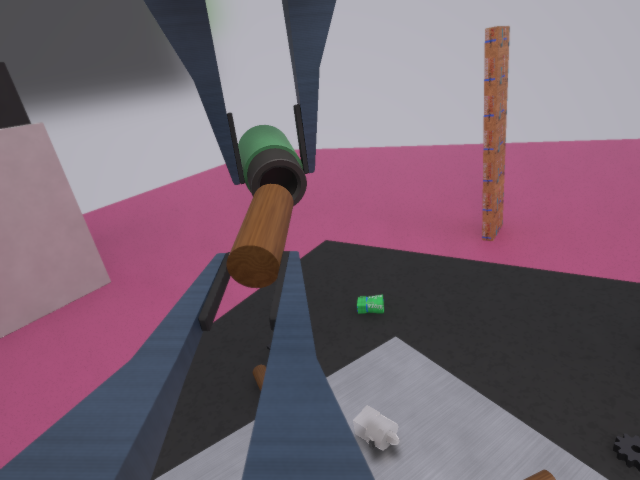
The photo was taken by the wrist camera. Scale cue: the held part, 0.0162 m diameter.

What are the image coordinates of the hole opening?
(279, 186)

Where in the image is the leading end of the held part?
(273, 202)

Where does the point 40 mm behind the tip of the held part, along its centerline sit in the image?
(255, 260)

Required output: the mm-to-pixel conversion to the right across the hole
2.3

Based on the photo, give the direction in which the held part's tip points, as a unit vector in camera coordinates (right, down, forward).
[0.04, -0.54, 0.84]

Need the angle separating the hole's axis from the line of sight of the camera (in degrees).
26°

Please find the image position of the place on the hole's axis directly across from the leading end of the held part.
(285, 200)

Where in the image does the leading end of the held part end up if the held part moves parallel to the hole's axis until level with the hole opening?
(268, 188)

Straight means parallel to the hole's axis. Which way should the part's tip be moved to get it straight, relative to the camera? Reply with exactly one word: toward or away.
toward

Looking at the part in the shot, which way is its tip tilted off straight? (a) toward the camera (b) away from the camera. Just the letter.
b

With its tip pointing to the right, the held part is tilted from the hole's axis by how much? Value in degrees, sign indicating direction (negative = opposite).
+17

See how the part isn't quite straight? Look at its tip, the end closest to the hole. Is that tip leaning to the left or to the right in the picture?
Right
